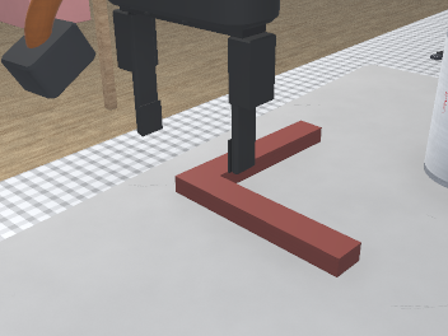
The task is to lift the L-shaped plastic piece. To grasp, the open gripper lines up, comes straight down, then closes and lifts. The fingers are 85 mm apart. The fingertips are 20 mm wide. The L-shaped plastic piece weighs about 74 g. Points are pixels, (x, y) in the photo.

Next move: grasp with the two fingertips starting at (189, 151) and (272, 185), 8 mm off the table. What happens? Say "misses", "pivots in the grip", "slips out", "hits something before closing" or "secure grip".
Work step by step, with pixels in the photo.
Way in: clear.
The fingers overlap it by 5 mm from their tips.
Width at the pads: 23 mm
Once gripped, the pads press on it head-on.
Weight: about 74 g
Center of mass: (261, 183), 33 mm horizontally from the middle of where it's gripped
The pads can hold that.
Answer: secure grip
